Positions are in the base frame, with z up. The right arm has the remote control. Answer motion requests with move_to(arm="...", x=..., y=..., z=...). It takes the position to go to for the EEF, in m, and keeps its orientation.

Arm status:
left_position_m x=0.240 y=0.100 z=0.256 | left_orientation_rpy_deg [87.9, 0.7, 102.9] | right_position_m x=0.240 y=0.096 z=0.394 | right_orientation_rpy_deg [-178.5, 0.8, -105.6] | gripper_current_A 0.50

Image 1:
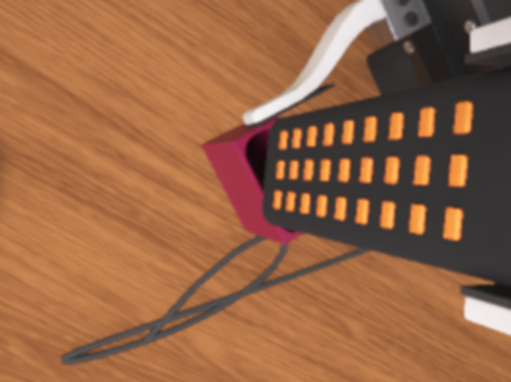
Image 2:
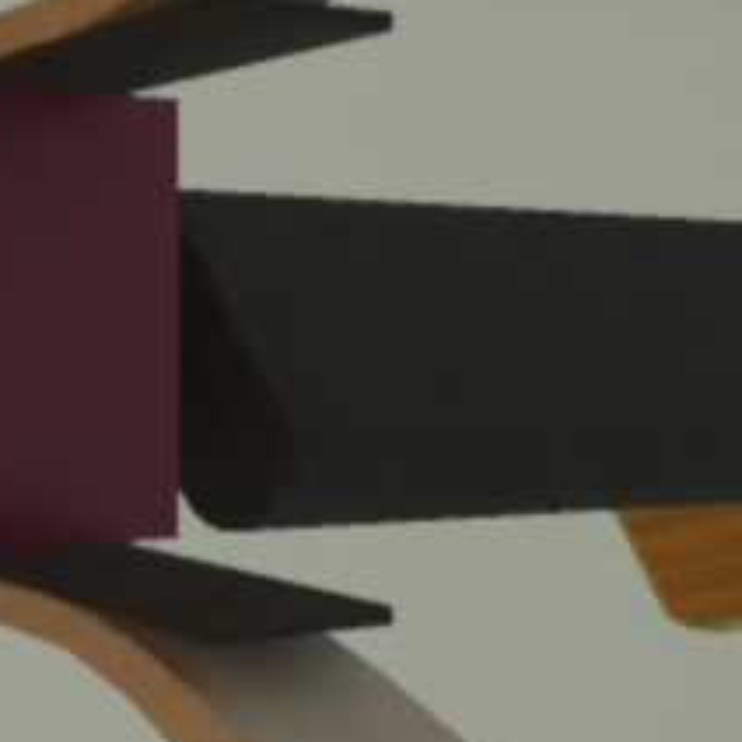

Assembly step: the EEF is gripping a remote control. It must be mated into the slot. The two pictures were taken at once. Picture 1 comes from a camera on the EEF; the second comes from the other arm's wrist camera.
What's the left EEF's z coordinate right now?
0.256 m
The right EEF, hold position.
move_to(arm="right", x=0.240, y=0.096, z=0.394)
